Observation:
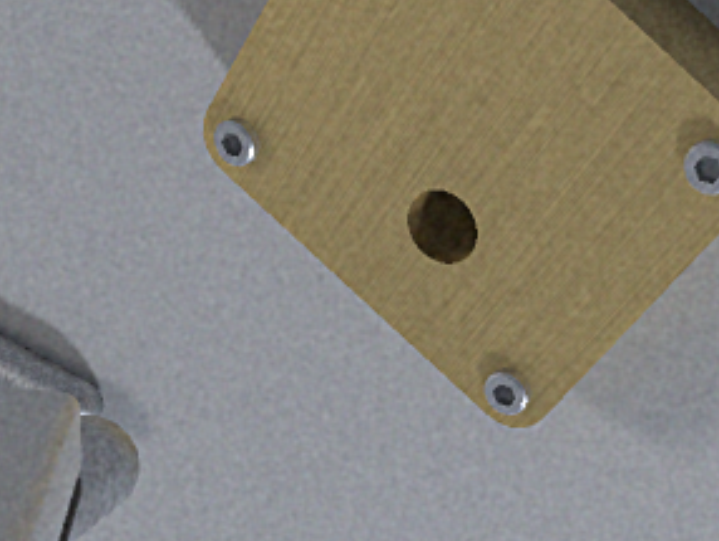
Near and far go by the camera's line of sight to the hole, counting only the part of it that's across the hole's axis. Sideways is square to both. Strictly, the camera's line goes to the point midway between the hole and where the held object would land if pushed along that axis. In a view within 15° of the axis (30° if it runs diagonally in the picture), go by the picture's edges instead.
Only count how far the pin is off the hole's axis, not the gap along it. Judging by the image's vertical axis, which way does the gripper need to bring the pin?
Down
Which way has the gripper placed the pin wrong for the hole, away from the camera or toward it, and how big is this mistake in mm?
Toward the camera, 9.3 mm.
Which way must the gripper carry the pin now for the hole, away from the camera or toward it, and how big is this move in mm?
Away from the camera, 9.3 mm.
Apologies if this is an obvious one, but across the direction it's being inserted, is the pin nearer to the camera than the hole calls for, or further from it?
nearer
